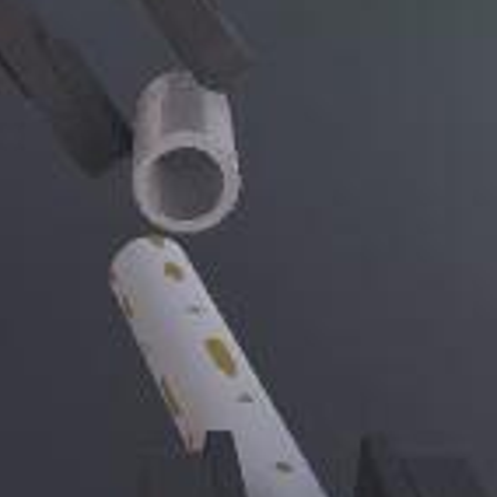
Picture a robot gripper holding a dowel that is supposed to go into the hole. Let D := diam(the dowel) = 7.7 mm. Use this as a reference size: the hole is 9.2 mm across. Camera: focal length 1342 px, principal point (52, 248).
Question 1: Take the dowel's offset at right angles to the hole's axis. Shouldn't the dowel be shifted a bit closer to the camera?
No

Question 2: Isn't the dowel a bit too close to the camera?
Yes

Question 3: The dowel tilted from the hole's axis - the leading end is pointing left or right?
left

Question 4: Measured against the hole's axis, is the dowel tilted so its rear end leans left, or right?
right

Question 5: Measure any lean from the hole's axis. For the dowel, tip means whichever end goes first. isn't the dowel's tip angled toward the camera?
yes

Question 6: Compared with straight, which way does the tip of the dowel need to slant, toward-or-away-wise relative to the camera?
Away from the camera

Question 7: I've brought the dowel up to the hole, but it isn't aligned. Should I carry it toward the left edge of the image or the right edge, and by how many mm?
The right edge, 3.9 mm
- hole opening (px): (185, 184)
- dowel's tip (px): (148, 271)
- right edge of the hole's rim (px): (224, 184)
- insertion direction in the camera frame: [0.08, -0.38, 0.92]
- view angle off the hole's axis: 19.3 deg
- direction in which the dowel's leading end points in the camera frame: [-0.20, -0.48, 0.85]
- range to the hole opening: 15.7 cm
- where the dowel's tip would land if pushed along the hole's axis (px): (151, 177)
